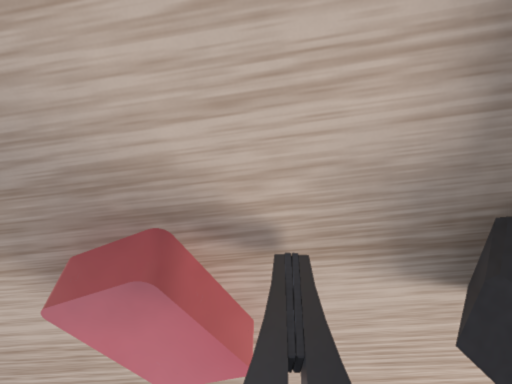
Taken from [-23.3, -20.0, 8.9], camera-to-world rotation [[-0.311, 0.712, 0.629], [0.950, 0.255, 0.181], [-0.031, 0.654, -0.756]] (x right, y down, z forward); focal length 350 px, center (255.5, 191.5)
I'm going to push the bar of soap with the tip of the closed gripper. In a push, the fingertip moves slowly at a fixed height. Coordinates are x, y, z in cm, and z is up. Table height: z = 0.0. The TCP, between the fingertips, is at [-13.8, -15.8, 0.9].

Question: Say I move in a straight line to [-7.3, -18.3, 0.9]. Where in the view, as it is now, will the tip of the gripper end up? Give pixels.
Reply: [188, 331]

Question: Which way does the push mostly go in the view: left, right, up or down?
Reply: left

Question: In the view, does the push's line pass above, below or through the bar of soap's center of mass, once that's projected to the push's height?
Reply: Below it

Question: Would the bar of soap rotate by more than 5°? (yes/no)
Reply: yes

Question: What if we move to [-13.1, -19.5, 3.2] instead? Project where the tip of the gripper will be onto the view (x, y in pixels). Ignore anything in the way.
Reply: [175, 309]
